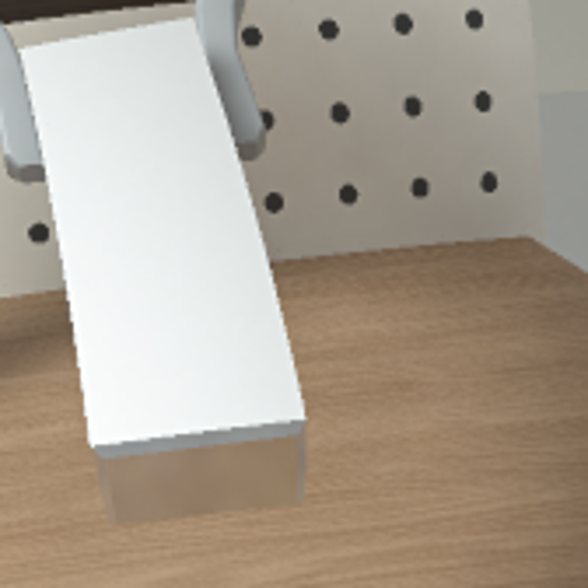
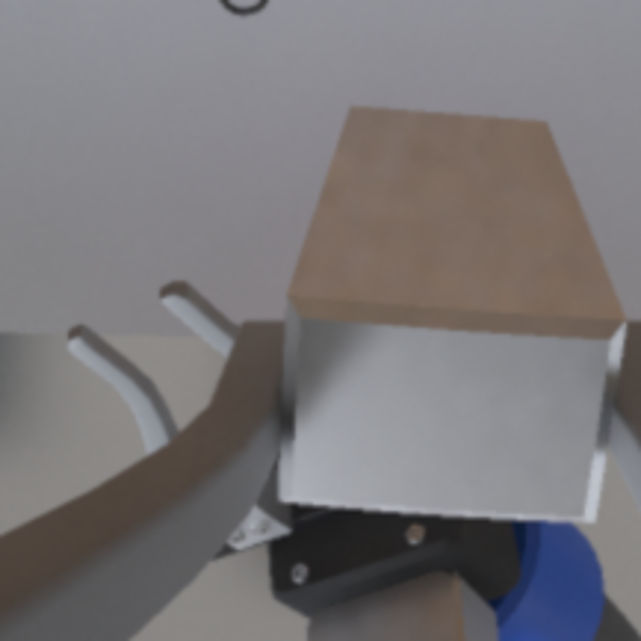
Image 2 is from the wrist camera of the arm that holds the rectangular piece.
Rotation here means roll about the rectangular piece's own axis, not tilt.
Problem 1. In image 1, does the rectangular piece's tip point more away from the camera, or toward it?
Toward
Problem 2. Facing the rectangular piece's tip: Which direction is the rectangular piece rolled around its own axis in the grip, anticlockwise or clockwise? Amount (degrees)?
Anticlockwise, 5 degrees
